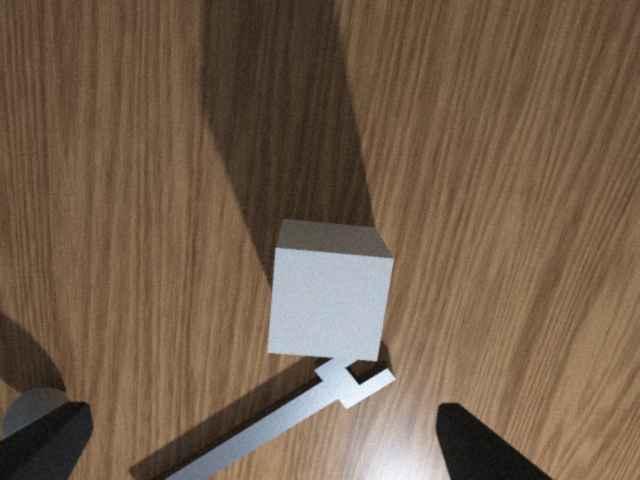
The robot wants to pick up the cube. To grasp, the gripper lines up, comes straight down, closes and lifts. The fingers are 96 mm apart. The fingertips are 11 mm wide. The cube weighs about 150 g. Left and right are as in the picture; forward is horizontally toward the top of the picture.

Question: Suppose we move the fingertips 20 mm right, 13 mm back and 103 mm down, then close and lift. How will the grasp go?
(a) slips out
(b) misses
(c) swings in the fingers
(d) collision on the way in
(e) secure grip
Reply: e
